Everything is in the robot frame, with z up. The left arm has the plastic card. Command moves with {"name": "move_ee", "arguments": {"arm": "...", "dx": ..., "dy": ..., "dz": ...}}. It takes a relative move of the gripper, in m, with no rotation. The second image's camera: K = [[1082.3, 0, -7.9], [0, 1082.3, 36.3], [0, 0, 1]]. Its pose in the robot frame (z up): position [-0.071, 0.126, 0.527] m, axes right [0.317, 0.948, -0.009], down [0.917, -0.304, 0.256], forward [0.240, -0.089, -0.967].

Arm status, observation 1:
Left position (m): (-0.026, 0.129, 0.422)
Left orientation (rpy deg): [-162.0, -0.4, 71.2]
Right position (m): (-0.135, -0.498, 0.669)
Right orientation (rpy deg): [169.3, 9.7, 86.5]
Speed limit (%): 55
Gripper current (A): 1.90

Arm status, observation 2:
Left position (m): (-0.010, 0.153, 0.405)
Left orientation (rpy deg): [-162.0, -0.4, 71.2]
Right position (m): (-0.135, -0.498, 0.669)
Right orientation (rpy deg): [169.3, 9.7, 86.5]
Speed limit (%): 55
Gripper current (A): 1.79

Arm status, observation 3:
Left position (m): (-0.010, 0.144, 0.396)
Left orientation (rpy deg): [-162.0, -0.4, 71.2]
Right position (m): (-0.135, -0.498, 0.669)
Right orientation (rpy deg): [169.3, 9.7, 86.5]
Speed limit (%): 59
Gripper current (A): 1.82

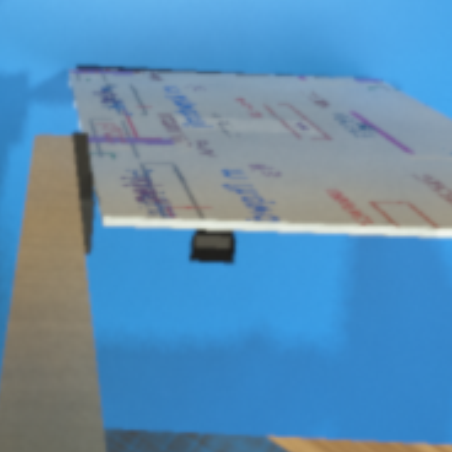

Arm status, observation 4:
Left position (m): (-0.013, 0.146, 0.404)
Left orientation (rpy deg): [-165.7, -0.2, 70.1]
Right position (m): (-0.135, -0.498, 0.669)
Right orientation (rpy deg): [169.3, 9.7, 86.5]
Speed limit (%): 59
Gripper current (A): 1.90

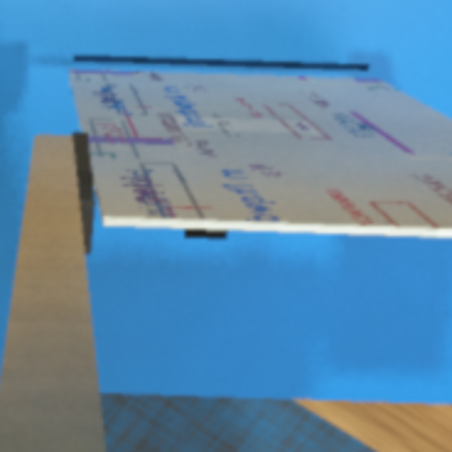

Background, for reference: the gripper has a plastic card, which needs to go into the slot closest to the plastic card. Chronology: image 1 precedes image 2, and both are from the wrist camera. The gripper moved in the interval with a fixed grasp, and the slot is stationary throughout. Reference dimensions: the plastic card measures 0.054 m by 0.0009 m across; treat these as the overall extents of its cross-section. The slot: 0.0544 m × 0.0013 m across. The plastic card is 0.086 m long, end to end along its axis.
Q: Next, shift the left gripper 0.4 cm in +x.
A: {"name": "move_ee", "arguments": {"arm": "left", "dx": 0.004, "dy": 0.000, "dz": 0.000}}

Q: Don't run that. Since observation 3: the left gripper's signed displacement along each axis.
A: (-0.003, 0.002, 0.008)
